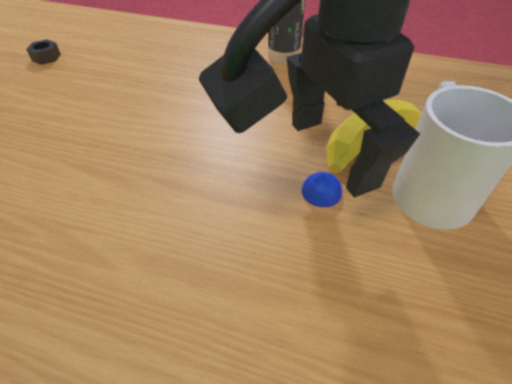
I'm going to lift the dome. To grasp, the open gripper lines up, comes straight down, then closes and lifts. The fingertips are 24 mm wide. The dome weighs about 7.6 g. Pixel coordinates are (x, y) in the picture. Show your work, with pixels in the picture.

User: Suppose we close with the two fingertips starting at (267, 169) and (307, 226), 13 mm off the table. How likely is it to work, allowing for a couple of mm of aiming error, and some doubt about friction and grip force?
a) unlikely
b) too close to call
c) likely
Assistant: Way in: clear.
Between the pads: nothing. They close 13 mm to the side of it.
Answer: a
